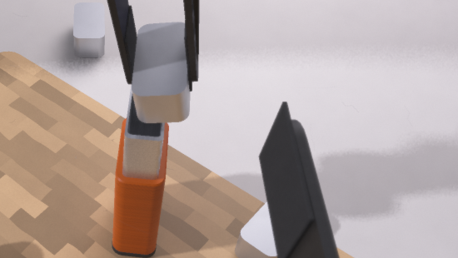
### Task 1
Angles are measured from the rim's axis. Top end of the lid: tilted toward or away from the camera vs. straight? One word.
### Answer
toward
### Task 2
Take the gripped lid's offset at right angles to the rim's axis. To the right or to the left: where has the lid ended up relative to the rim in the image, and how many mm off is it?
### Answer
To the right, 6.4 mm
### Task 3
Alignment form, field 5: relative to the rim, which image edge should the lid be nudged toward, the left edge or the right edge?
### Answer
Left edge
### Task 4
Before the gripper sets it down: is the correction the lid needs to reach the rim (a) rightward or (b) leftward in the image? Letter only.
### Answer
b
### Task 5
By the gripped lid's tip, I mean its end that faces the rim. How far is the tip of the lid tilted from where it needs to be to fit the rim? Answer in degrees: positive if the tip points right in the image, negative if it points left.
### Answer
+10.3°
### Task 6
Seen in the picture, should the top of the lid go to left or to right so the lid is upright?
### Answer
right
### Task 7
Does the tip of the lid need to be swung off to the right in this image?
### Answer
No.
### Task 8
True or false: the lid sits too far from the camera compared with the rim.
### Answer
True
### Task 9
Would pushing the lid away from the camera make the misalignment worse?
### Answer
Yes
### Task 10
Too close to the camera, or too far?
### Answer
Too far.
